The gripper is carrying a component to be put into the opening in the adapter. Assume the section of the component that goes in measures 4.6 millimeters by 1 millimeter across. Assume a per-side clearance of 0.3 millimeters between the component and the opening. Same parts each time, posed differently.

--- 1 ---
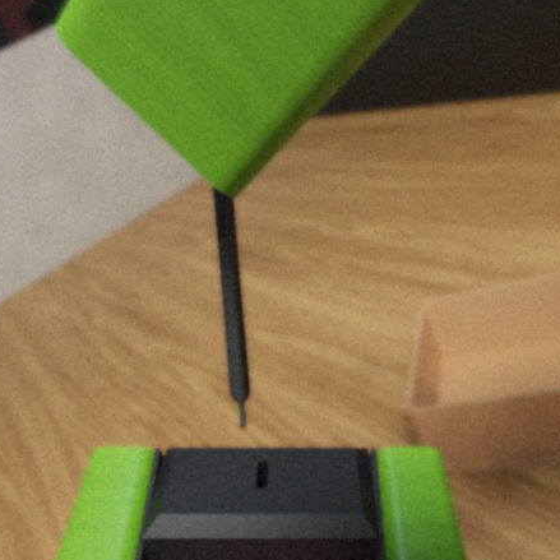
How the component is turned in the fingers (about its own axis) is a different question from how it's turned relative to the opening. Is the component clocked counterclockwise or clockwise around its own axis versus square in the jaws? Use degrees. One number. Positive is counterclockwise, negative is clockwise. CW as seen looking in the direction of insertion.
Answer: 13

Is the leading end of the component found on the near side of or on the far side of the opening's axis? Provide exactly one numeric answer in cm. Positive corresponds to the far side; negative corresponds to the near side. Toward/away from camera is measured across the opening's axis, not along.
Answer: 0.4

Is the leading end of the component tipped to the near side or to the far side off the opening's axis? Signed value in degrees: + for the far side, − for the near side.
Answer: 0

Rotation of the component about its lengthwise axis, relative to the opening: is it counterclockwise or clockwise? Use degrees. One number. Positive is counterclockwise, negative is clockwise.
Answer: 9
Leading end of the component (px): x=242, y=419
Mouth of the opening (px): x=262, y=474

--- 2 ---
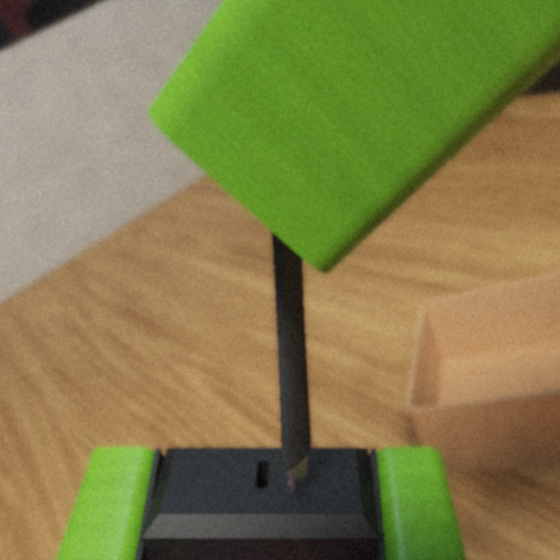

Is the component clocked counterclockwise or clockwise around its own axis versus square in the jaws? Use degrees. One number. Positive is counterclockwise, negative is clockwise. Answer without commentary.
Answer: -21

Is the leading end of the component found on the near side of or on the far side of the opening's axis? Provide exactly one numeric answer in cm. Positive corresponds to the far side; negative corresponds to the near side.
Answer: -0.5

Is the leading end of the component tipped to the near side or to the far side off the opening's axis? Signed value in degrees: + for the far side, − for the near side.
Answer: -2

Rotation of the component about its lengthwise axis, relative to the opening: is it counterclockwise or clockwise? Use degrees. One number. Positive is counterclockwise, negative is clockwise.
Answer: -21
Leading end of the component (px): x=298, y=483
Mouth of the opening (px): x=262, y=474

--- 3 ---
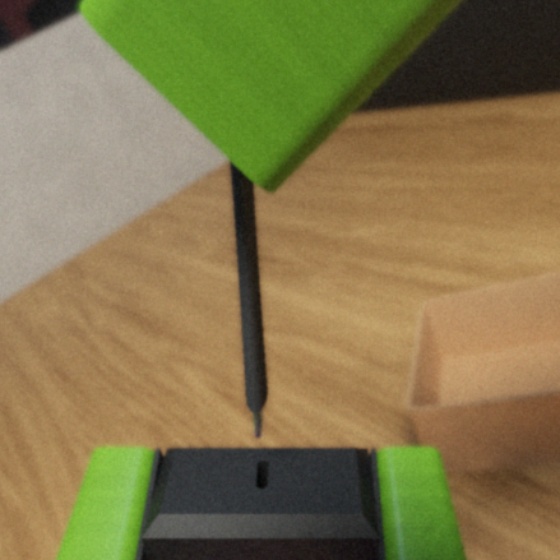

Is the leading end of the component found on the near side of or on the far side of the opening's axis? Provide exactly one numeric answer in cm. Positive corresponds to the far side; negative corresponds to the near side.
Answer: 0.0

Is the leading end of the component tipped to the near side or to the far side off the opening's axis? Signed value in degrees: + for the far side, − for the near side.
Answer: 0

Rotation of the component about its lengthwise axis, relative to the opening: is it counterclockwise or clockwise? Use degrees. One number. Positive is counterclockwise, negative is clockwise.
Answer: 0
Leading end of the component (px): x=259, y=428
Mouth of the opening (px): x=262, y=474

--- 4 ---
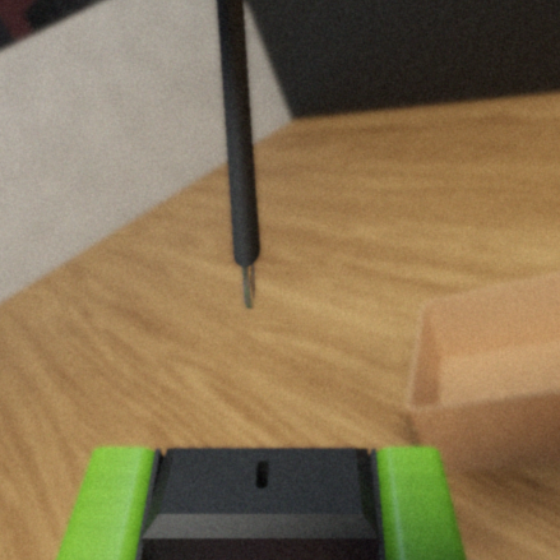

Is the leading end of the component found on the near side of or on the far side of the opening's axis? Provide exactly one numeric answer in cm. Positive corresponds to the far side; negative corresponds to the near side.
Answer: 0.0

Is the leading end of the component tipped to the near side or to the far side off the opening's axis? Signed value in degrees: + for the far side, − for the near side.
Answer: 0

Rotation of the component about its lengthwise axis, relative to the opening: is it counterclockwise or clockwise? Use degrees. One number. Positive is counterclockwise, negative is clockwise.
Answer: 0
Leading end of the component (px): x=250, y=300
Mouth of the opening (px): x=262, y=474

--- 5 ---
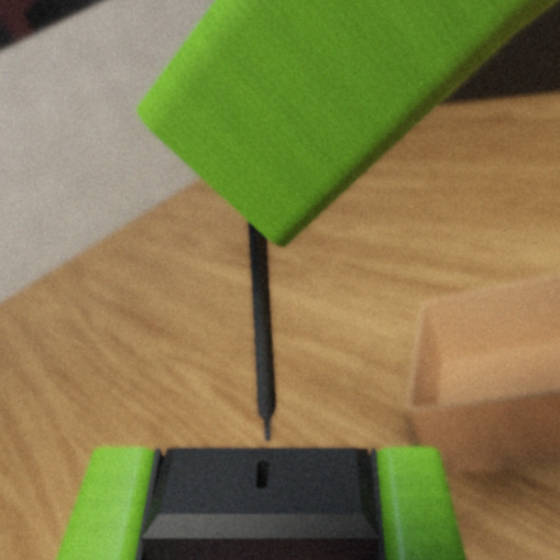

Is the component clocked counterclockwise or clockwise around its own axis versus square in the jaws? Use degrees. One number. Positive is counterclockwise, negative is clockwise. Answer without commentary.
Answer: 0

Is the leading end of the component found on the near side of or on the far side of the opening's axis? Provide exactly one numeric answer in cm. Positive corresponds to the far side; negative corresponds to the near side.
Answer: 0.7

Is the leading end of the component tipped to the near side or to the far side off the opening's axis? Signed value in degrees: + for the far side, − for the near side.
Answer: 0

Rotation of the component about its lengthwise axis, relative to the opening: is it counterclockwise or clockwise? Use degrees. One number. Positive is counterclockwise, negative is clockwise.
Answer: 0
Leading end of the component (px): x=268, y=433
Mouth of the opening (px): x=262, y=474

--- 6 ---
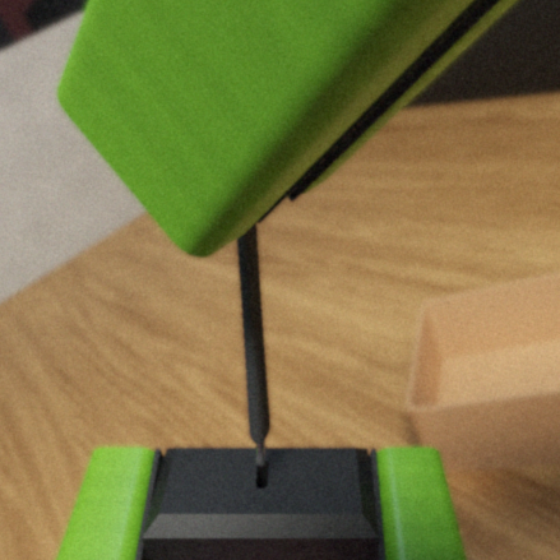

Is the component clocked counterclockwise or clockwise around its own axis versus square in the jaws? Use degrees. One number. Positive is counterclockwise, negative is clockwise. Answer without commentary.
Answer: 28

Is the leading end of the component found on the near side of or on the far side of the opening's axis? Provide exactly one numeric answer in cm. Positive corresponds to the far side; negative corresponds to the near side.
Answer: 0.0

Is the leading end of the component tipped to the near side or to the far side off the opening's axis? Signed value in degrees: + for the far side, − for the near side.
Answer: 0

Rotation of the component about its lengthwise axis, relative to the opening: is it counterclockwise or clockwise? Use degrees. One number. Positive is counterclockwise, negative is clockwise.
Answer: 0
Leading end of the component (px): x=261, y=456
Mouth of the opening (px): x=262, y=474

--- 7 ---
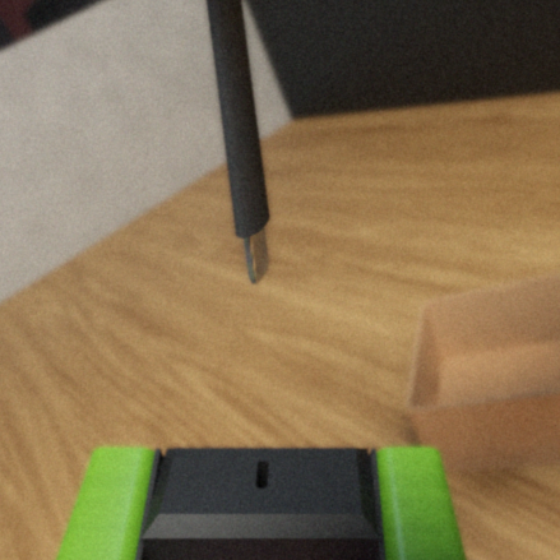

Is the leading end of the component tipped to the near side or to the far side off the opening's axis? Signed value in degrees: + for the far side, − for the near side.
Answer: -1

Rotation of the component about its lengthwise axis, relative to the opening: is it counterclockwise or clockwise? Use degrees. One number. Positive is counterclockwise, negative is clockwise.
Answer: -15
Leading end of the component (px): x=259, y=276
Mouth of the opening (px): x=262, y=474

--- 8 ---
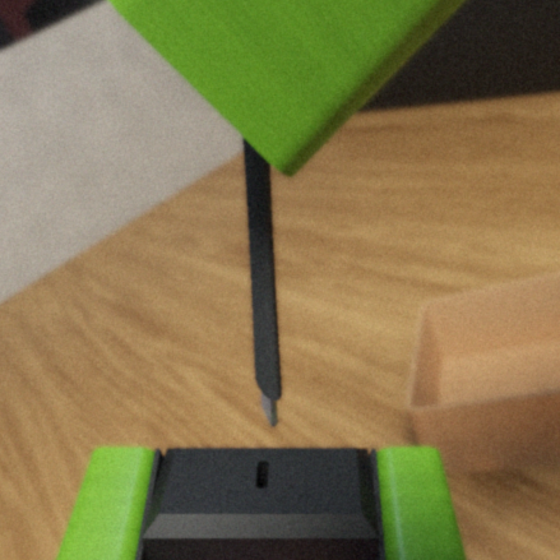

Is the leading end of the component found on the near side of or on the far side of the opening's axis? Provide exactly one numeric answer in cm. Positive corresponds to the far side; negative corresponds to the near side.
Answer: 0.1

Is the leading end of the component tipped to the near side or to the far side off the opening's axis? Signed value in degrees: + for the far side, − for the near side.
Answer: 0

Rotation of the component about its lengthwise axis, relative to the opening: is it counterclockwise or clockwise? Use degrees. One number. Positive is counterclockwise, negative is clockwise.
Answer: 21
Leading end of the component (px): x=270, y=418
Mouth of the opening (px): x=262, y=474
